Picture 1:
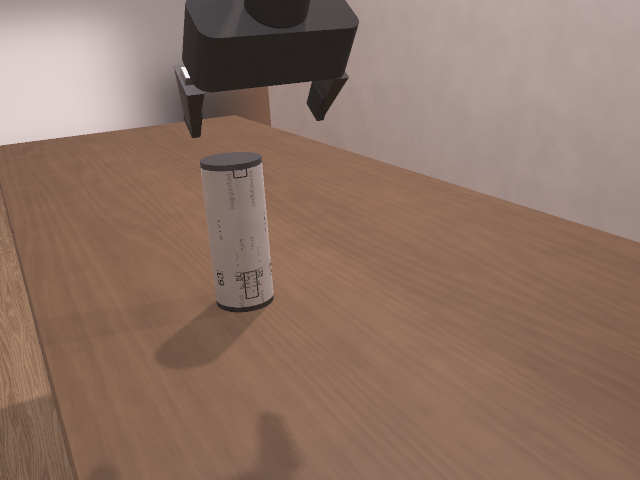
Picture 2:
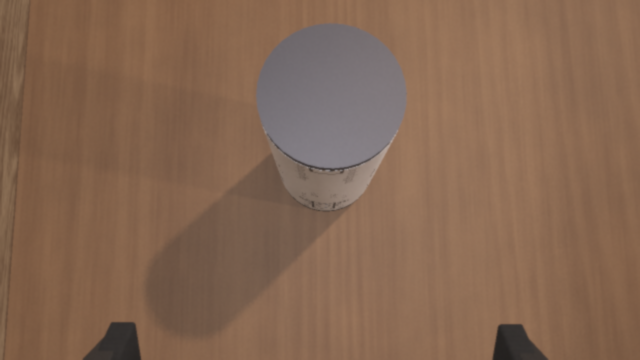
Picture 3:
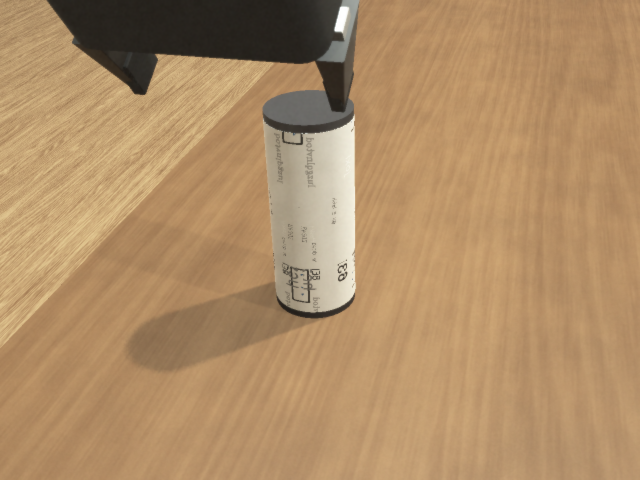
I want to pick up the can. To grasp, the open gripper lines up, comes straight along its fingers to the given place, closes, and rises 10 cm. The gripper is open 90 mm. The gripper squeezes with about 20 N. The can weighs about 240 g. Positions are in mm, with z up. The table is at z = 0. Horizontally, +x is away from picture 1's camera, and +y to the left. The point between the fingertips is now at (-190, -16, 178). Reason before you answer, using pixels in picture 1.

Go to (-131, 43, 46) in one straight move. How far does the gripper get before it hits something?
Path of the gripper's tip: (255, 119) to (209, 262)
Height above the table: 178 mm to 46 mm
After 117 mm, a finger hits the can at (264, 212).
Answer: About 117 mm
